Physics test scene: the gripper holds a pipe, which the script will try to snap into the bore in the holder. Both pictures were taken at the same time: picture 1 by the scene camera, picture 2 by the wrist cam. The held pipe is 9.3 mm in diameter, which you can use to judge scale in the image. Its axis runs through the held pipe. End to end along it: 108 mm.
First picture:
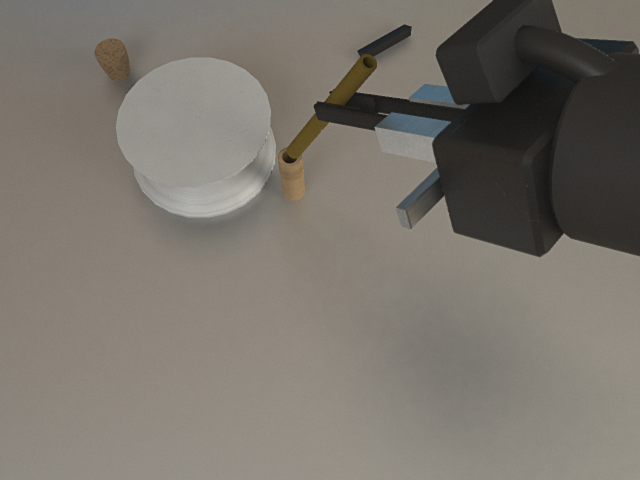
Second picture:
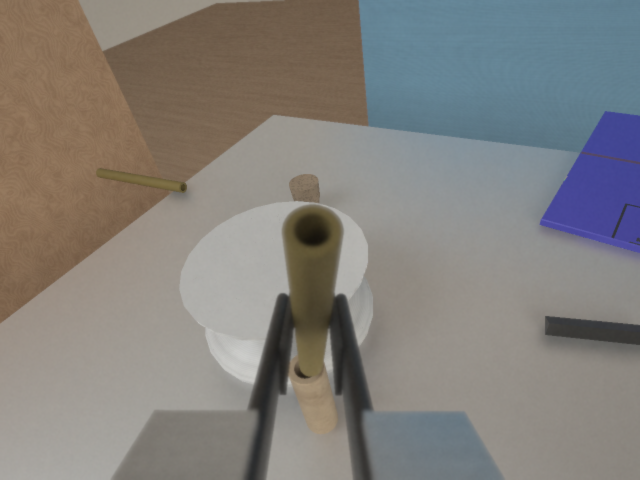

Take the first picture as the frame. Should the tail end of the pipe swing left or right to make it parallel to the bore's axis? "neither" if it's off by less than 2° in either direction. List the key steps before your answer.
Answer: Bottom at [293, 151]
50 mm back along its center line: [323, 115]
If it were straight, that would be at [288, 102]
The difference has a component of 33.5 px right
At about 1.83 px/mm, that's 33.5 / 1.83 = 18.3 mm
Its tail end leans asin(18.3 / 50) = 21° that way, so its bottom points left
Answer: left
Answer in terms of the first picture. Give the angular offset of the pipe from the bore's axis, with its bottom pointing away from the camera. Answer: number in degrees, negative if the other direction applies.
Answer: 10
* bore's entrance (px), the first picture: [289, 156]
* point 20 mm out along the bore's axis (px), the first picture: [287, 138]
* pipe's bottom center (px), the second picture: [311, 364]
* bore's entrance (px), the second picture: [306, 367]
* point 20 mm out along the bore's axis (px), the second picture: [296, 337]
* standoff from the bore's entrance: 4.0 mm
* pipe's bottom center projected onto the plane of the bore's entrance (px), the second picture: [312, 369]
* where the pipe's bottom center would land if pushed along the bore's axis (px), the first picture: [294, 154]
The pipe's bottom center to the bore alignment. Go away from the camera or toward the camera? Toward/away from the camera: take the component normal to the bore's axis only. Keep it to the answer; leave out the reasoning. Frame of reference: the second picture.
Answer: away
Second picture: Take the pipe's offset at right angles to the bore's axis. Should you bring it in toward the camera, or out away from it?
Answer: Out away from it
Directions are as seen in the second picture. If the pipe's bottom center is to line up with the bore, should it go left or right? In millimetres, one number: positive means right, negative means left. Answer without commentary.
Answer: -2.3
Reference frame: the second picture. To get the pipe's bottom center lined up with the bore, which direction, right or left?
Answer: left
